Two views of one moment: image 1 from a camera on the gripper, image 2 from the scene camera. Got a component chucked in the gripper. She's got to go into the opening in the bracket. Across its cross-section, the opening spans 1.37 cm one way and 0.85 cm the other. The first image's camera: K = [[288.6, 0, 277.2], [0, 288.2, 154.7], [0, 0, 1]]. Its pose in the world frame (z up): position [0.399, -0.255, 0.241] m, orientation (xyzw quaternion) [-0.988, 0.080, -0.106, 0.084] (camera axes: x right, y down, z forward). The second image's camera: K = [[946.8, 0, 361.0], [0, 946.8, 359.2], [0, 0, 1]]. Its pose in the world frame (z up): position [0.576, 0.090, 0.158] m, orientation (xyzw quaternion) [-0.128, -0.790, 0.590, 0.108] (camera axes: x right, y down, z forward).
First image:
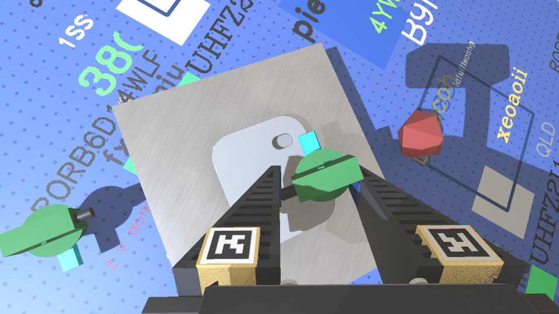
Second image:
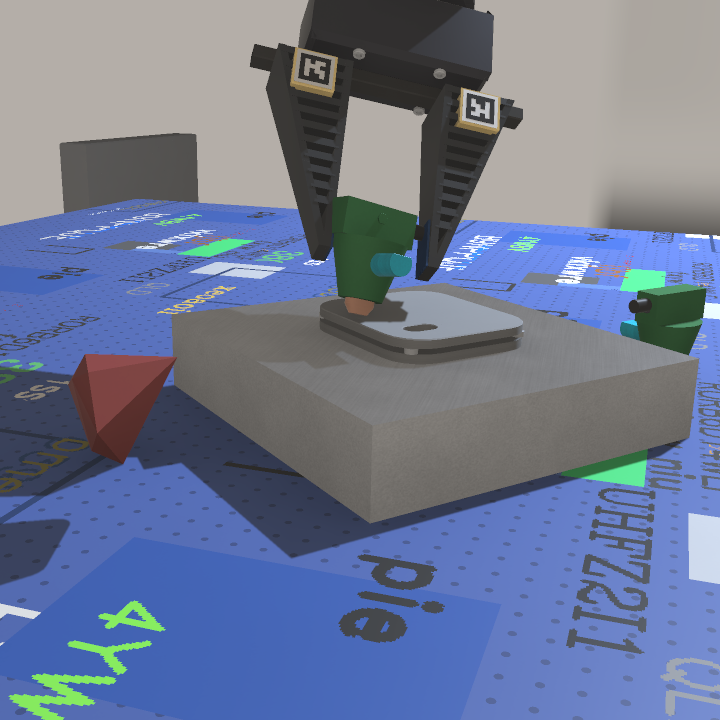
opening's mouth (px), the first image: (283, 141)
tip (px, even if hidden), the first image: (316, 168)
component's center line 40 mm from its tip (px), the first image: (327, 179)
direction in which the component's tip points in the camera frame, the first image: [0.00, -0.08, 1.00]
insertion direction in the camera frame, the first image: [-0.19, 0.18, 0.96]
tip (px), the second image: (357, 314)
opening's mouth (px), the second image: (419, 327)
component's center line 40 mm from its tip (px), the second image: (375, 210)
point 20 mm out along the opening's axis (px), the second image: (422, 273)
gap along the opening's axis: 1.3 mm
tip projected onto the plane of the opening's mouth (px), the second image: (357, 317)
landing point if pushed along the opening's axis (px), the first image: (315, 168)
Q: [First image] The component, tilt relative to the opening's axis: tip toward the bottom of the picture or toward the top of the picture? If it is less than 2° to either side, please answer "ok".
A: up
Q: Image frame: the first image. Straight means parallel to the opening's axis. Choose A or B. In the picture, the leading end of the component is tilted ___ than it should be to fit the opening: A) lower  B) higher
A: B
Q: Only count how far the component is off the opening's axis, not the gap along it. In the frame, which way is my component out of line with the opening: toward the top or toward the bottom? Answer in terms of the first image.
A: bottom
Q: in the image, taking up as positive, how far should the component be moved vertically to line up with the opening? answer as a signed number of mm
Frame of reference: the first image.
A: +16.8 mm
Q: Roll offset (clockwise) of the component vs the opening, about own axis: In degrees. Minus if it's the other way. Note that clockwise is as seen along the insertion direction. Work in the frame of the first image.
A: 1.0
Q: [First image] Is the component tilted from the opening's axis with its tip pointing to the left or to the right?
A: right
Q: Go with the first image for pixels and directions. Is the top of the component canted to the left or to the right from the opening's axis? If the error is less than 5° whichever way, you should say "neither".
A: left
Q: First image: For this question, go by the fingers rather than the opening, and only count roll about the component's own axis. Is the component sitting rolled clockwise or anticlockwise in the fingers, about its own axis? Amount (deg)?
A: anticlockwise, 20.6°
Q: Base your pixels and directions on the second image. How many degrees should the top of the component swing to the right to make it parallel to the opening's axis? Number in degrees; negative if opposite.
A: -7.9
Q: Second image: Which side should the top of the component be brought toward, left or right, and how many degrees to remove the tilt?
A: Left, 7.9°
